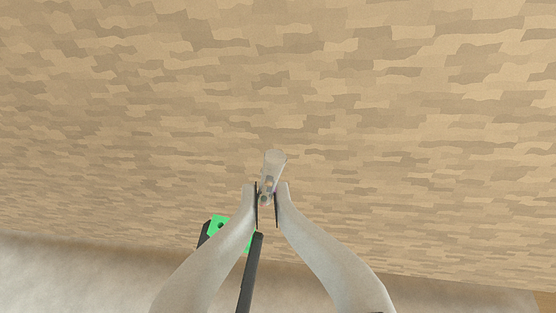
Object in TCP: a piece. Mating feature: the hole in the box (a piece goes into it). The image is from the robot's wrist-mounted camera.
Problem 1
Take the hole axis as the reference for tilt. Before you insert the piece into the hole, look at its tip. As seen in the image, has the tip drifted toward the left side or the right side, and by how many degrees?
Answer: The left side, 6 degrees

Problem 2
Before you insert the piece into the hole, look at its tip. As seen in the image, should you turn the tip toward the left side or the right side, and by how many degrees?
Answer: The right side, 6 degrees

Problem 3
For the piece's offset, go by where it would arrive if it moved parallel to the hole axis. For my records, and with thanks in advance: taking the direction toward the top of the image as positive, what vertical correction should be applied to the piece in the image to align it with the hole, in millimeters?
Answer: -9.9 mm

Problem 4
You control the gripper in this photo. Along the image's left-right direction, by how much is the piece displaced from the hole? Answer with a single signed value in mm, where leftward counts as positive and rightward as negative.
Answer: -26.5 mm

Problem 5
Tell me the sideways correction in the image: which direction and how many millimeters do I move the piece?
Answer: Left, 26.5 mm
